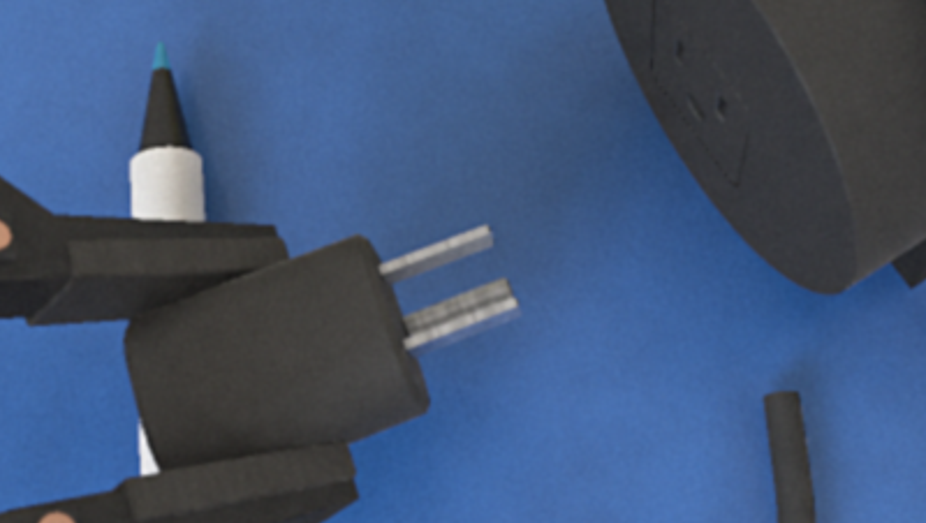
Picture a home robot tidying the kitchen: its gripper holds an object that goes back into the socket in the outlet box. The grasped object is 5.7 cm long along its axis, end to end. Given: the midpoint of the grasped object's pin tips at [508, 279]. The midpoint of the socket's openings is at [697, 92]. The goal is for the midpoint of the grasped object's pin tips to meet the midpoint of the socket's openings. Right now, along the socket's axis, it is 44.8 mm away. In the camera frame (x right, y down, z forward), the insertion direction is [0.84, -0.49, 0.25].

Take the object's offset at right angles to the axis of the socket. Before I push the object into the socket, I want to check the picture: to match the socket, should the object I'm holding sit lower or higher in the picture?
higher
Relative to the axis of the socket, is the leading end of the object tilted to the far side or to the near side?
Near side
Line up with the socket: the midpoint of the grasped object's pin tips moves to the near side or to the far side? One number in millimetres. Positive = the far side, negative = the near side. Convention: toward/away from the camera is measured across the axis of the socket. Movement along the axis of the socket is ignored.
3.8
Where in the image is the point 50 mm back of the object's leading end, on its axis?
[205, 396]
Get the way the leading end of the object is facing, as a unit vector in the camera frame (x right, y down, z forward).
[0.92, -0.34, 0.17]
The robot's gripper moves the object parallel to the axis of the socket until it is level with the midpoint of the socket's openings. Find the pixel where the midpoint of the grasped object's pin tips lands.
[735, 144]
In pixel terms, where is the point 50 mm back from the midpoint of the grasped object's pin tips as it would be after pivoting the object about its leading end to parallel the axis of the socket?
[223, 448]
